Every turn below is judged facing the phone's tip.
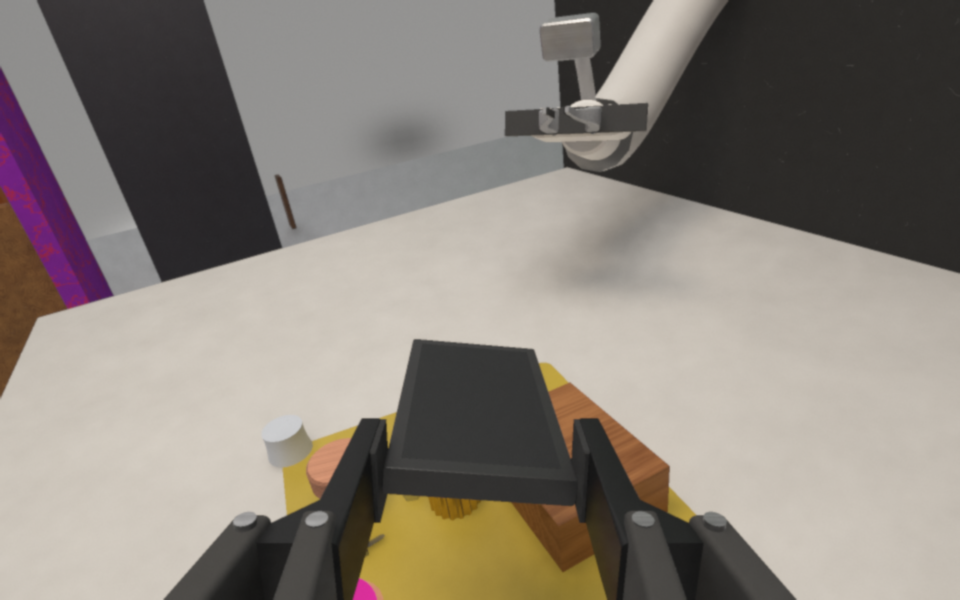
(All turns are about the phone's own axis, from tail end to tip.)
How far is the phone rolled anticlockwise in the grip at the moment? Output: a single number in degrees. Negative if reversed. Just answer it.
6
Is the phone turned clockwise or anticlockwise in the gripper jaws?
anticlockwise
